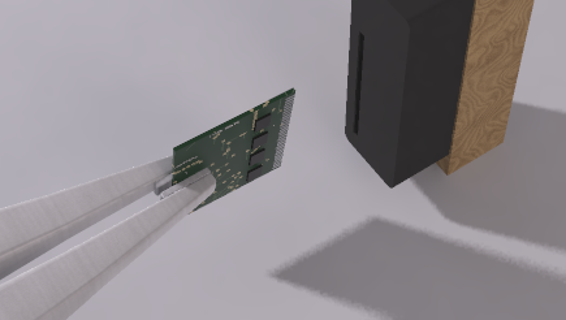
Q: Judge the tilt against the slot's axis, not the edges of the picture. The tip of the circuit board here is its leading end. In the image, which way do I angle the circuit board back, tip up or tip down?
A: Tip up
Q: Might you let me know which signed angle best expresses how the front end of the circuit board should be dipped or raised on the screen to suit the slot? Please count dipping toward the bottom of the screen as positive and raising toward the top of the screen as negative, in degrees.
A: -2°
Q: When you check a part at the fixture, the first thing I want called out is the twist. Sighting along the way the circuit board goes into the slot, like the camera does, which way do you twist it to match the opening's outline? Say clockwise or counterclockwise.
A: counterclockwise
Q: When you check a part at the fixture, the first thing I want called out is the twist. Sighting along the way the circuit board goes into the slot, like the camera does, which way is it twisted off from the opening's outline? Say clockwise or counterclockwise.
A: clockwise
